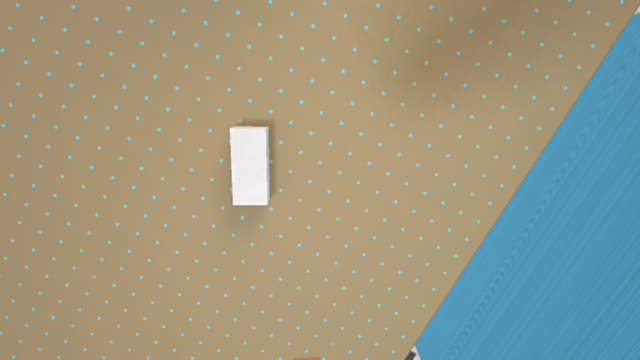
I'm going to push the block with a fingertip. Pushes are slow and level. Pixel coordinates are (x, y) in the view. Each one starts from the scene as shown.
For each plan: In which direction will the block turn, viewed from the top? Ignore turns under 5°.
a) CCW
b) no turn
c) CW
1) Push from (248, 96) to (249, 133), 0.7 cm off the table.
b
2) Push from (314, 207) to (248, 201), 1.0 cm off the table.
c
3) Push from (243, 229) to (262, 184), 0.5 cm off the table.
a
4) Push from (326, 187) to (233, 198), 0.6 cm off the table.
c
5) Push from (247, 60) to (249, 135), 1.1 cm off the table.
b
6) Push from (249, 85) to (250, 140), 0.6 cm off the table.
b
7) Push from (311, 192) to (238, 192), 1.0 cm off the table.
c
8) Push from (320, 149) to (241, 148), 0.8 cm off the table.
a
